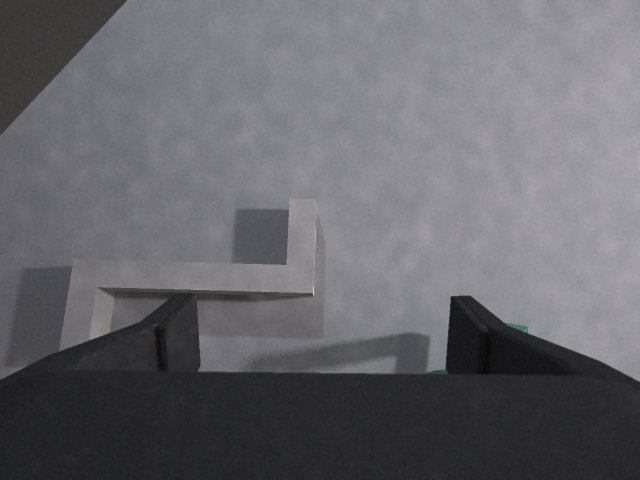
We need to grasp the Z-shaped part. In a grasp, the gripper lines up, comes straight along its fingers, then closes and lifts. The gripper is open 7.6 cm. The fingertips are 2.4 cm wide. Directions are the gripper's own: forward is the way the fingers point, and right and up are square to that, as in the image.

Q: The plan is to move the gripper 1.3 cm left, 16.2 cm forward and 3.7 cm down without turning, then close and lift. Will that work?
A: No

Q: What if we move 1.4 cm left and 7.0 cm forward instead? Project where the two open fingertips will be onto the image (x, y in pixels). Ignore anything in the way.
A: [212, 267] and [374, 268]

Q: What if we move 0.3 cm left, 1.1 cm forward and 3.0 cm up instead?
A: [194, 228] and [433, 230]

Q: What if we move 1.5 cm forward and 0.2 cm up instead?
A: [211, 305] and [435, 307]

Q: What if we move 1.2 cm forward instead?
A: [209, 315] and [437, 317]

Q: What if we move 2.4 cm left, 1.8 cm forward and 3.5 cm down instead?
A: [153, 396] and [360, 399]

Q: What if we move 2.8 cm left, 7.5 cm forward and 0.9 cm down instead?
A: [187, 280] and [344, 282]
